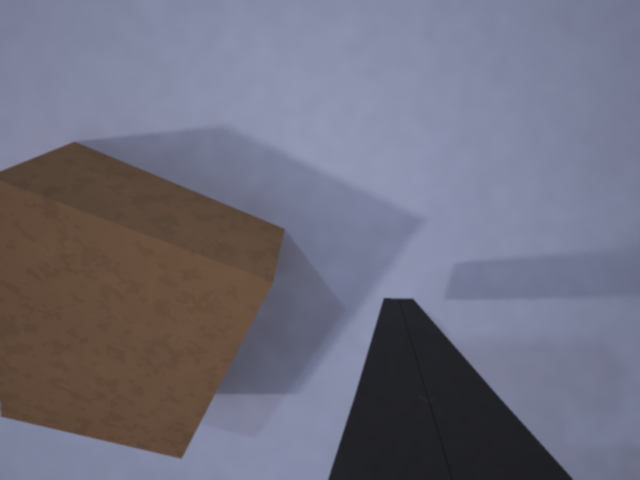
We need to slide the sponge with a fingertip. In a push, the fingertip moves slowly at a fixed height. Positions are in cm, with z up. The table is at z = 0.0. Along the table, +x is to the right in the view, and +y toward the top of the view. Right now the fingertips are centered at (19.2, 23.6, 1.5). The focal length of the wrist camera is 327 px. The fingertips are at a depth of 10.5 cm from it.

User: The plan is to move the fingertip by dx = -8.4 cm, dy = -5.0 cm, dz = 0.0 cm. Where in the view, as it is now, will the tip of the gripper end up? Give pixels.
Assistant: (169, 405)

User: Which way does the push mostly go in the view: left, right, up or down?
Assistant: left

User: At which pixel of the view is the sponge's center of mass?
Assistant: (137, 326)

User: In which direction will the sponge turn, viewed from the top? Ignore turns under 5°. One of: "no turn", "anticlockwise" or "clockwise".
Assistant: clockwise
